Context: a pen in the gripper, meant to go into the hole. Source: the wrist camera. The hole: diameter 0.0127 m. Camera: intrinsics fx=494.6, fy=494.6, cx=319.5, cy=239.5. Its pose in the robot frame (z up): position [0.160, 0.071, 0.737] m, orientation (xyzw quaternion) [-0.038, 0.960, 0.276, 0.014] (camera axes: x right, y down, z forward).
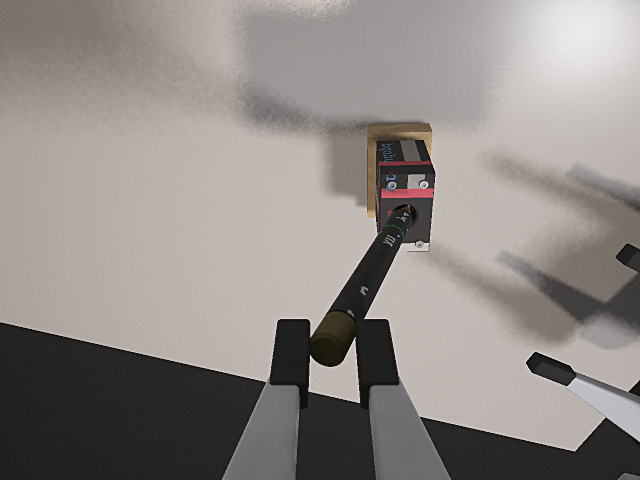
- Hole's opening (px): (404, 216)
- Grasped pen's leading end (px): (408, 206)
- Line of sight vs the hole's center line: 30°
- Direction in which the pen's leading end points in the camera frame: [0.32, -0.34, 0.89]
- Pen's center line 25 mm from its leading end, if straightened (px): (414, 233)
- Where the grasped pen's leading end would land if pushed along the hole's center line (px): (406, 194)
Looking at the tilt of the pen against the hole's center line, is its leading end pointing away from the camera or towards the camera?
Away
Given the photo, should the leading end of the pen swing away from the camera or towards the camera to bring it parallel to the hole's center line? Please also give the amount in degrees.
15° towards
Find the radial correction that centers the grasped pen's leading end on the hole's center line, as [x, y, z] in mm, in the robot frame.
[-1.1, 12.6, 0.0]
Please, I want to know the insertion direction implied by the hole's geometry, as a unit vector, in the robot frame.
[0.00, 0.00, -1.00]
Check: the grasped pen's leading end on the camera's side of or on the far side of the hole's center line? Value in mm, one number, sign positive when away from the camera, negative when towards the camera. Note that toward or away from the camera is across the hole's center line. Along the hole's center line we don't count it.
-12.2
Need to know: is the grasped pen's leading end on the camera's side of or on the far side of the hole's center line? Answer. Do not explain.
Camera's side
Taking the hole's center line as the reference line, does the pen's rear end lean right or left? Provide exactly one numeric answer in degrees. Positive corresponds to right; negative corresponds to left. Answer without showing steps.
-12
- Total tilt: 19°
